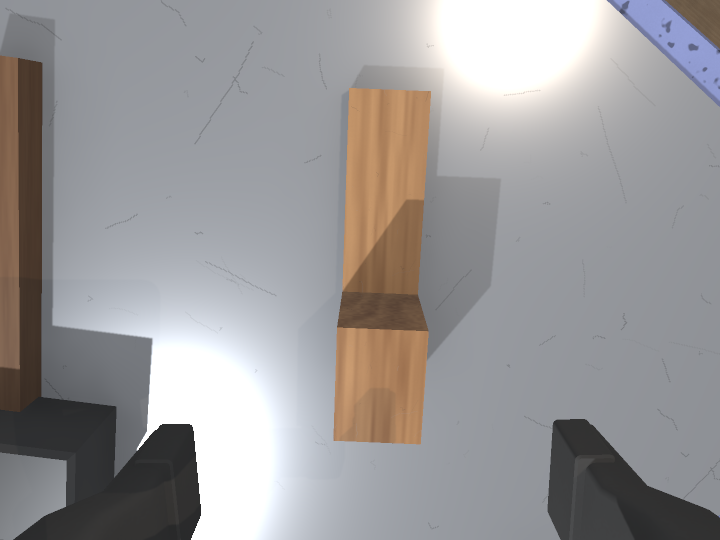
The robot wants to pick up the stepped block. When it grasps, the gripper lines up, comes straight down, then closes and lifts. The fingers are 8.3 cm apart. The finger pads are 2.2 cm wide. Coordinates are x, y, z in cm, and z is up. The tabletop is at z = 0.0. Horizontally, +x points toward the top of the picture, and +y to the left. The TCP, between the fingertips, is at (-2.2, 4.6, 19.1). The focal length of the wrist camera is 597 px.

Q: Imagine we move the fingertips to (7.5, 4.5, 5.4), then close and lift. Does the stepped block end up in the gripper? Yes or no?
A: No

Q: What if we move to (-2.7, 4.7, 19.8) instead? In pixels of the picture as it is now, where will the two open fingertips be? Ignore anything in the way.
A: (189, 508) and (554, 504)

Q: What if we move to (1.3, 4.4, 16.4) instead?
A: (227, 298) and (537, 293)

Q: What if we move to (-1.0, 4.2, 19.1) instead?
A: (213, 425) and (572, 421)

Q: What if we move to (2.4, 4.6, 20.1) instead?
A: (171, 298) and (580, 292)
